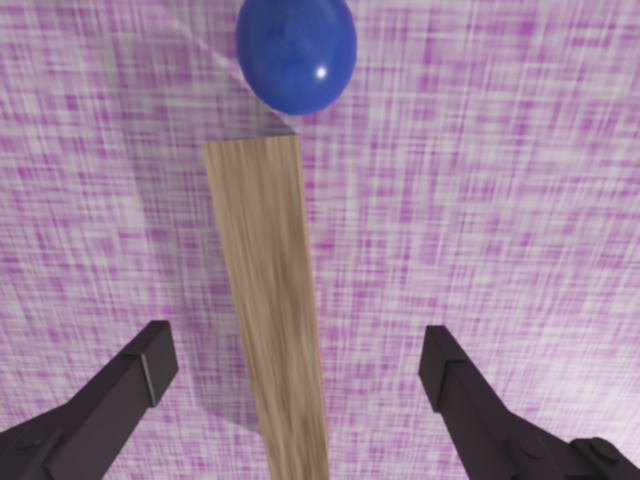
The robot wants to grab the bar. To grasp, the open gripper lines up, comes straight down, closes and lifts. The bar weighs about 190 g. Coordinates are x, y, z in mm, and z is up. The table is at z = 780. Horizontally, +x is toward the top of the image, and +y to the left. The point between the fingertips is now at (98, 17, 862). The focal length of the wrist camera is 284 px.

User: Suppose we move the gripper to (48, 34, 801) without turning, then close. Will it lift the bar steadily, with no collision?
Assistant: Yes

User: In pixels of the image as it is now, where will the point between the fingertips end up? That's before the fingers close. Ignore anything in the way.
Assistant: (279, 344)

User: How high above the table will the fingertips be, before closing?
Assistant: 21 mm
